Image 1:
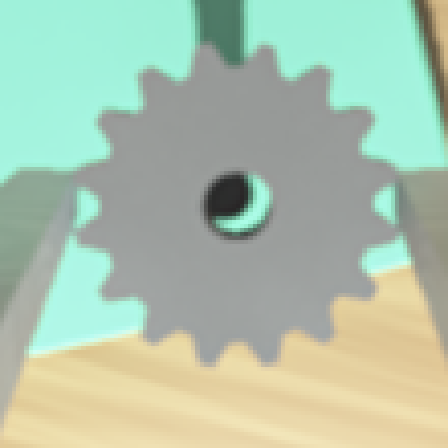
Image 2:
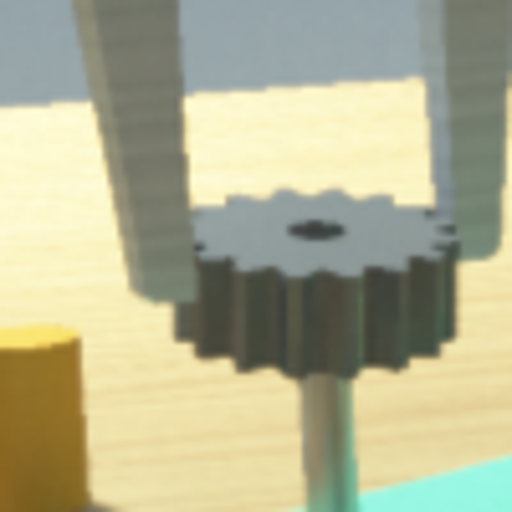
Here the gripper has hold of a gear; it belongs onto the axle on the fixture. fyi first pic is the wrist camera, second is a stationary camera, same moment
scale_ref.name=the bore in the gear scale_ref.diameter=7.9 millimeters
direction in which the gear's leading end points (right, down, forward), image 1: [0.00, 0.07, 1.00]
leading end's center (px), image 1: x=236, y=197

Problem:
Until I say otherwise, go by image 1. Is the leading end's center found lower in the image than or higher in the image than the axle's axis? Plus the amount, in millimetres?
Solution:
0 mm

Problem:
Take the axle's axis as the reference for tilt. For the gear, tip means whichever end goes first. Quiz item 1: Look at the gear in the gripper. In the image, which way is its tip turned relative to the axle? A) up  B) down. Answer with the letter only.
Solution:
B

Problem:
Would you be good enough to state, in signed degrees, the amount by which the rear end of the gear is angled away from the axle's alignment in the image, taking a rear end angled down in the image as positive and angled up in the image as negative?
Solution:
-10°
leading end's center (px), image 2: x=314, y=330
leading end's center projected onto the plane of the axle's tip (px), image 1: x=236, y=190
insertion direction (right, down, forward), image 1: [0.00, -0.11, 0.99]
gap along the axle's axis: 3 mm
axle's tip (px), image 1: x=225, y=193
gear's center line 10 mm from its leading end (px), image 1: x=236, y=203
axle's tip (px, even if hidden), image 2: x=323, y=354
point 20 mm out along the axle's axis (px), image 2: x=315, y=205
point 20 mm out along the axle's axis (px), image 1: x=224, y=237

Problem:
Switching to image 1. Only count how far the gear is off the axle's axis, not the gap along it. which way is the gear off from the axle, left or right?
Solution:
right

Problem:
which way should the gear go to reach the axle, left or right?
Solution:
left
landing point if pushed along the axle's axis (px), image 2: x=315, y=356
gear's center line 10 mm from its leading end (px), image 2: x=315, y=258

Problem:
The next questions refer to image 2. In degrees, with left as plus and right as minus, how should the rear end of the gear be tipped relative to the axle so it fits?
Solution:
+4°

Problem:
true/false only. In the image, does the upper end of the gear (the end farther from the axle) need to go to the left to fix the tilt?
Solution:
true
